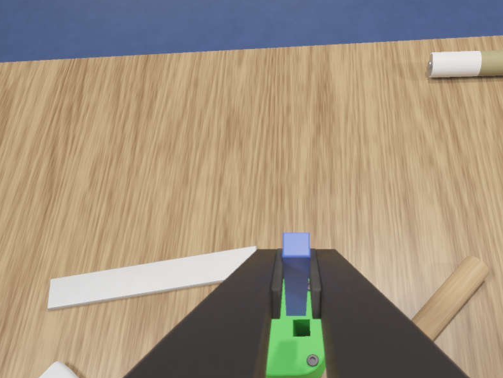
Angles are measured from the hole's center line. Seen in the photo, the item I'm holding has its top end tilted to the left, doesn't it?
No
